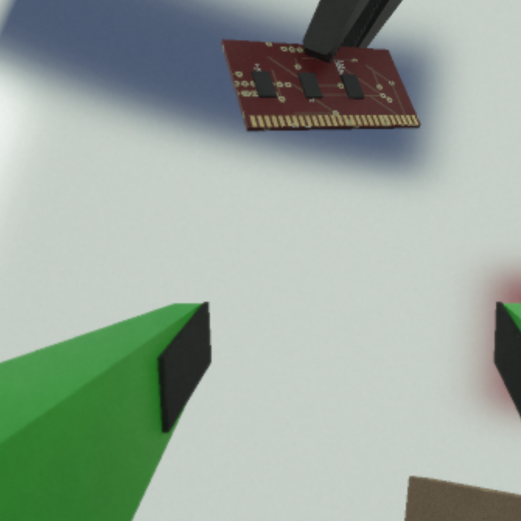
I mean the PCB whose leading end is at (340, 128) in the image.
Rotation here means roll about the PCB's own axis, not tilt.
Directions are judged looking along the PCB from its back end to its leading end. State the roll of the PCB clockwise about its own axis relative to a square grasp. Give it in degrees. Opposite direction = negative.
-31
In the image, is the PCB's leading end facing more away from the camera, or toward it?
toward
